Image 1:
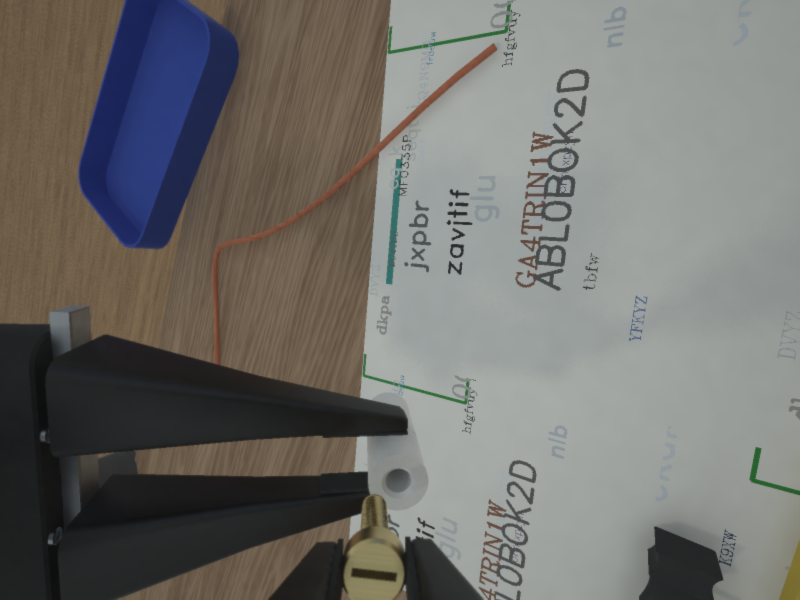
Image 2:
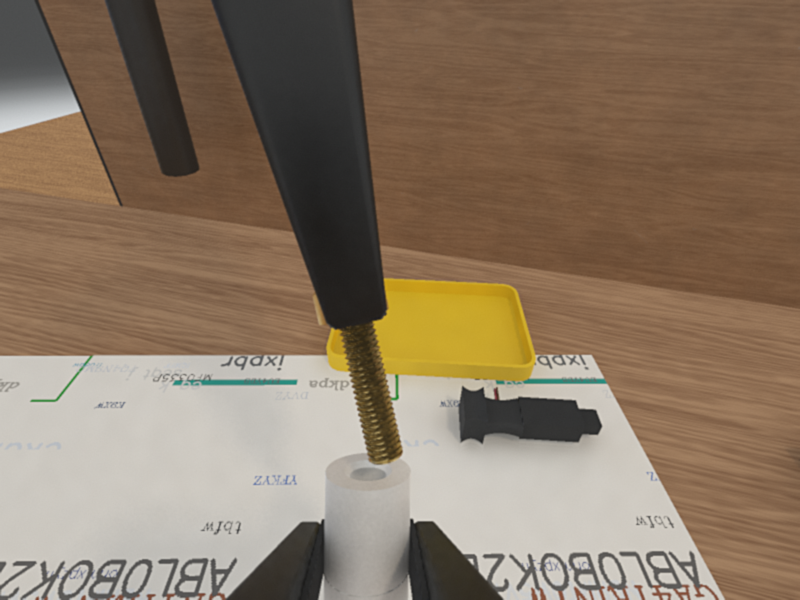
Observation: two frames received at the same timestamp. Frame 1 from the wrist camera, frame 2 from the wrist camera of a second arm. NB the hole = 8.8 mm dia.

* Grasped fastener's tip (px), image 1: x=374, y=506
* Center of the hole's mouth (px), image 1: x=398, y=482
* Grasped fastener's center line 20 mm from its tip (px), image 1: x=374, y=535
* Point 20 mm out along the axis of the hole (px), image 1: x=404, y=522
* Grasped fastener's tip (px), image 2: x=386, y=456
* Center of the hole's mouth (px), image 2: x=368, y=469
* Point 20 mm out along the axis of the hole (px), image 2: x=369, y=386
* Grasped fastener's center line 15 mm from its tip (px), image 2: x=371, y=391
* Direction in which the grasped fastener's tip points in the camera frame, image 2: [0.21, 0.97, 0.09]
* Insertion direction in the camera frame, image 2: [-0.02, 1.00, 0.03]
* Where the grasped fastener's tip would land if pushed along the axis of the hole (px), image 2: x=385, y=486
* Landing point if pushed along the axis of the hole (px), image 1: x=373, y=493
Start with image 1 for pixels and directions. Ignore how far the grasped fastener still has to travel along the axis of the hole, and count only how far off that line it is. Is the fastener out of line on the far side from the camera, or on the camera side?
On the far side from the camera, 2.7 mm.
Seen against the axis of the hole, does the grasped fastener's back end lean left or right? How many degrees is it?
1° left
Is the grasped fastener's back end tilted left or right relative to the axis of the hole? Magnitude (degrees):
1° left
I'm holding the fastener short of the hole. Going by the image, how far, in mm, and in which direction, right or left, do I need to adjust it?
8.6 mm, right
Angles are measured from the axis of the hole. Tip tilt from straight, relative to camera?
14° away from the camera.
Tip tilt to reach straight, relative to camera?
14° toward the camera.
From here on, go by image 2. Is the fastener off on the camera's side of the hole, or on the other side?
the camera's side
